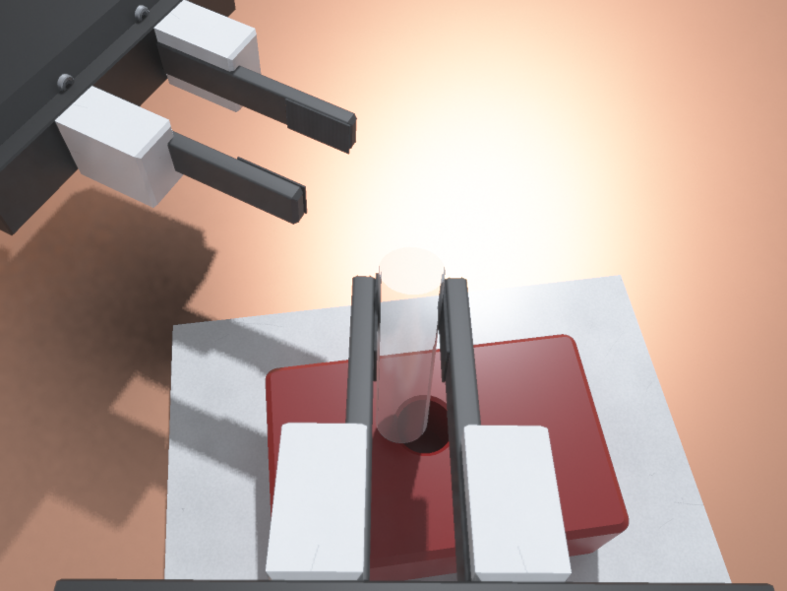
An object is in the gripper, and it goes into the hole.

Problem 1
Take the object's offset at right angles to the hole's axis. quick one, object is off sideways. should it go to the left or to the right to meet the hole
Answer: to the right
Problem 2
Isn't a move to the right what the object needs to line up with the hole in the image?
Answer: Yes
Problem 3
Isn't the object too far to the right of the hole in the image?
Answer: No
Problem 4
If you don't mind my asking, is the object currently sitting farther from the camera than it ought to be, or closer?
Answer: closer
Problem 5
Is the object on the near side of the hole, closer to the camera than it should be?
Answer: Yes
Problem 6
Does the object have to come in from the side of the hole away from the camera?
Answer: No
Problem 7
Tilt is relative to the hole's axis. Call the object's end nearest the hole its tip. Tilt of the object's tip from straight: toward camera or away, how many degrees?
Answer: Toward, 12°
